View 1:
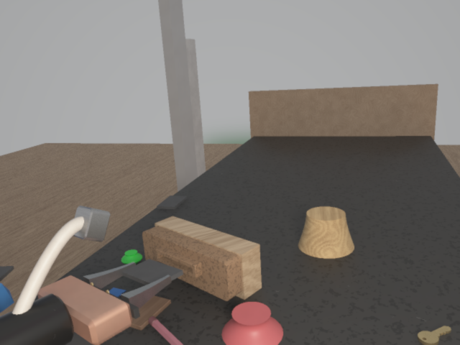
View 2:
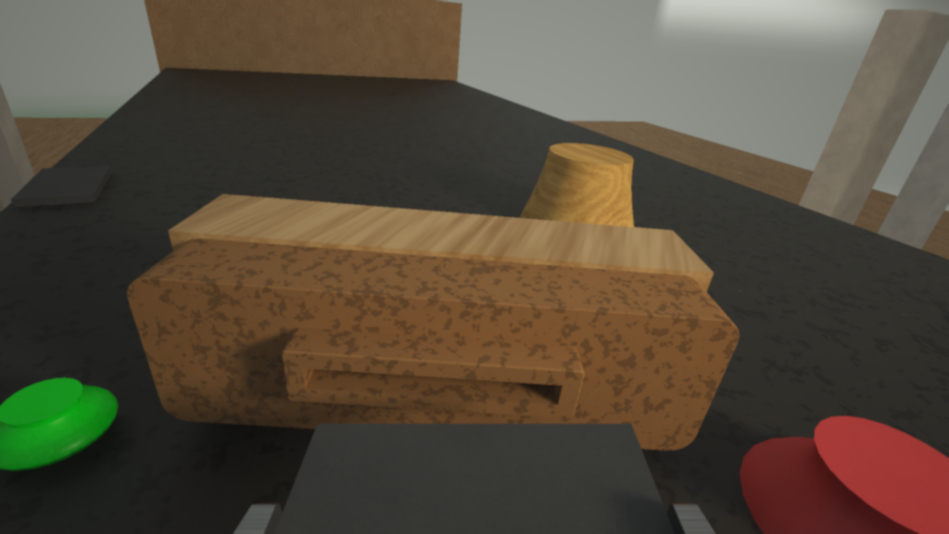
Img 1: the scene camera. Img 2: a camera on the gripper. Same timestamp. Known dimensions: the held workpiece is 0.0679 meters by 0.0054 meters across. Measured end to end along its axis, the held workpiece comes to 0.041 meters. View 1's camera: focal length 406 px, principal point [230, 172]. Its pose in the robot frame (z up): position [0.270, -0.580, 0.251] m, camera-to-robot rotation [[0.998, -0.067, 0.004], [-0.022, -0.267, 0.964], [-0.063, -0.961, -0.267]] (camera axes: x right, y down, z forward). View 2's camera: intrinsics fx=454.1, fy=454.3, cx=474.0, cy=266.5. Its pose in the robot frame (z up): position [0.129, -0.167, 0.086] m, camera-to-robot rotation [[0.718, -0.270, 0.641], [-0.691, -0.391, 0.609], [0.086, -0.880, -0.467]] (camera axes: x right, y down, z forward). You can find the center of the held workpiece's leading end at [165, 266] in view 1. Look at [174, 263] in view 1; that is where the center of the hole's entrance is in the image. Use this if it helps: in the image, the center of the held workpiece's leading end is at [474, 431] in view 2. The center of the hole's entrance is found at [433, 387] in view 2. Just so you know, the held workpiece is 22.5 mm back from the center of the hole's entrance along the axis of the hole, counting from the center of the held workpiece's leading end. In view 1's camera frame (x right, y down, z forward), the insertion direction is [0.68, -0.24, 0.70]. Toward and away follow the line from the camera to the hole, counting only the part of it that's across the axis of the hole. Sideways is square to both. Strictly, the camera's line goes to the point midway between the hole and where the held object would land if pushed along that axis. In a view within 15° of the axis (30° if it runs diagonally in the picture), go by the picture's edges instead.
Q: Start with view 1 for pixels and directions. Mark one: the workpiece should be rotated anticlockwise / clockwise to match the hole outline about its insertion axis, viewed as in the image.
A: clockwise
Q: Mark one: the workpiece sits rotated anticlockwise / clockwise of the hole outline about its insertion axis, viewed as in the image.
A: anticlockwise
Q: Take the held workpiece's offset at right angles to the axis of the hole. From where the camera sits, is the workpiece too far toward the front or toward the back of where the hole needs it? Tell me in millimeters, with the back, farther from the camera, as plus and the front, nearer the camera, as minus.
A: -13.5 mm
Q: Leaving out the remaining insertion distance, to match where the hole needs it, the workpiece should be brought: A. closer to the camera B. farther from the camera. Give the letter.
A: B
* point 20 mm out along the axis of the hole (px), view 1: [162, 269]
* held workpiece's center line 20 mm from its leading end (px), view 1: [152, 272]
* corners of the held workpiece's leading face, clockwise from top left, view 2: [317, 422], [631, 422], [627, 440], [321, 440]
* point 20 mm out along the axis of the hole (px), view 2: [426, 447]
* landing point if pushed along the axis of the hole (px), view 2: [474, 364]
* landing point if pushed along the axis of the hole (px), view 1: [179, 259]
